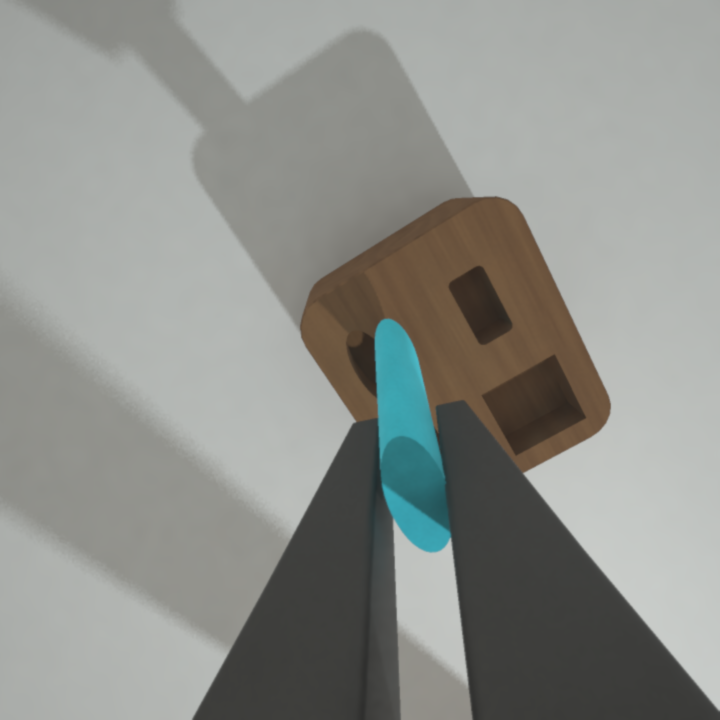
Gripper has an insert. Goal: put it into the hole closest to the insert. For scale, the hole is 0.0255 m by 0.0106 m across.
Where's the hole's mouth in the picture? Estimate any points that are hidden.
[374, 368]

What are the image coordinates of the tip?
[398, 362]

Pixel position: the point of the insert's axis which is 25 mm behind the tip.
[405, 412]

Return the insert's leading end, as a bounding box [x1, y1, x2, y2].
[375, 319, 420, 402]

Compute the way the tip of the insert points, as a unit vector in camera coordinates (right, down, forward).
[0.01, -0.42, 0.91]

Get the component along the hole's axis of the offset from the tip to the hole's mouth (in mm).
9

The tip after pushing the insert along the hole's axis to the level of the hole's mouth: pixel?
[394, 351]

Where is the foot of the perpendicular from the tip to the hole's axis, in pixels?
[377, 380]

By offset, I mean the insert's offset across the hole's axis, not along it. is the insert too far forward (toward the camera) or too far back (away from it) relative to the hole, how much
too far forward, 3 mm

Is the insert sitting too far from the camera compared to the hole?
No

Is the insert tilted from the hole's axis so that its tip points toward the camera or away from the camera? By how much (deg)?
6 deg toward

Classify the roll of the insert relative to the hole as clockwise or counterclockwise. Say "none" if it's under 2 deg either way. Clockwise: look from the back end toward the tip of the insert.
clockwise

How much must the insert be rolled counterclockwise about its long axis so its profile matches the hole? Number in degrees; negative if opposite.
14

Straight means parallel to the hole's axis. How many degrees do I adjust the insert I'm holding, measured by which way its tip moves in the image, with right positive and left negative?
-5°
